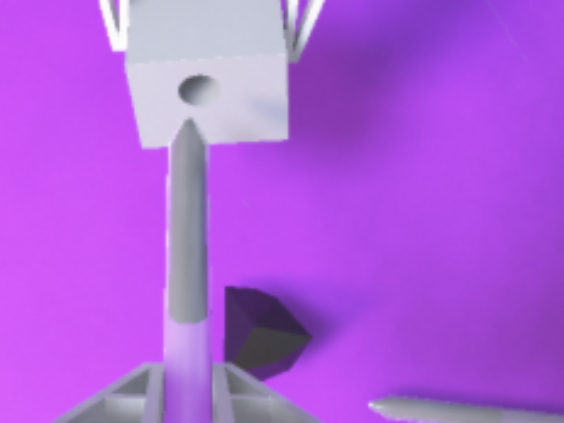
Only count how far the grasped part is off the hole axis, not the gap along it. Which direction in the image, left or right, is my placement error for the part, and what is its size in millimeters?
Left, 3 mm
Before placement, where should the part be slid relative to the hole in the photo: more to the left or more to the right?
It should be slid more to the right.
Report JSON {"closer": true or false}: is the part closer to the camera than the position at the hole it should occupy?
{"closer": true}
